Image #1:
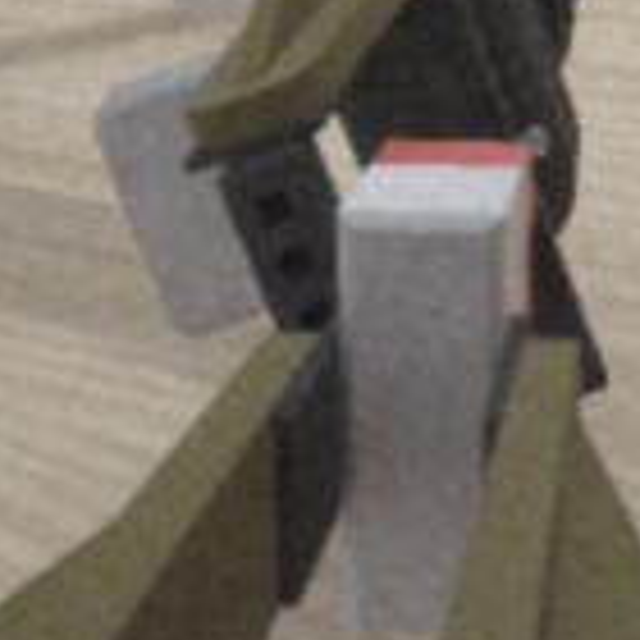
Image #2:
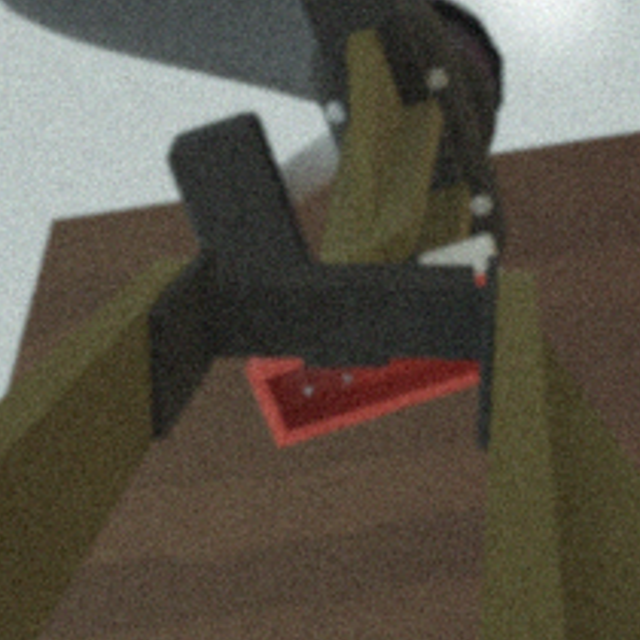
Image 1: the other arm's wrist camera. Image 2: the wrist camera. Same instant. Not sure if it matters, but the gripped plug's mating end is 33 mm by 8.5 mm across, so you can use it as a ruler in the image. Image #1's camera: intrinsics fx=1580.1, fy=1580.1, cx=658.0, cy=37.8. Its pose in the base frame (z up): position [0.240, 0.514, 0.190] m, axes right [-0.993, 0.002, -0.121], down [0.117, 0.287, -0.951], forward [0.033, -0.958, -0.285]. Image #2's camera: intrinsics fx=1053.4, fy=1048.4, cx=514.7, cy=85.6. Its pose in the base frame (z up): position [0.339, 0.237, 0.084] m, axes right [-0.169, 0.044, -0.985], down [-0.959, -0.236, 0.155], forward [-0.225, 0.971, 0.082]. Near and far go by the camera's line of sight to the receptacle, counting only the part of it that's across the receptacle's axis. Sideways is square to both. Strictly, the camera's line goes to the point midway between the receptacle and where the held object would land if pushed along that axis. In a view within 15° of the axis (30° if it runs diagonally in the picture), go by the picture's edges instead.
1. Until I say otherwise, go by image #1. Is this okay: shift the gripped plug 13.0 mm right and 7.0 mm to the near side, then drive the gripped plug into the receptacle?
No. Swing the gripped plug's rear end 6.9° right and 8.0° to the near side, pivoting on its leading end. Turn it 20.4° counterclockwise, as seen from its rear end. Then make that move, and push it straight in.
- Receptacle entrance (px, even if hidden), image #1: (459, 330)
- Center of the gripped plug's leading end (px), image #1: (318, 318)
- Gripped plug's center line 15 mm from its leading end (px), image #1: (325, 279)
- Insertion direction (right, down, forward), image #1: [-0.01, 0.19, -0.98]
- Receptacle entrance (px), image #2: (385, 370)
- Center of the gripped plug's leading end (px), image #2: (353, 292)
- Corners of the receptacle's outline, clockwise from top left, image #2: (264, 378), (485, 306), (505, 362), (287, 433)
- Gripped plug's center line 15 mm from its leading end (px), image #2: (344, 320)
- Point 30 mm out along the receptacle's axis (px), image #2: (370, 492)
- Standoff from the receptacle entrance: 4.4 mm
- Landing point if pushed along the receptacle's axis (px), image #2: (356, 279)
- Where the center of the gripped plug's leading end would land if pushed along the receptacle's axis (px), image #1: (308, 335)
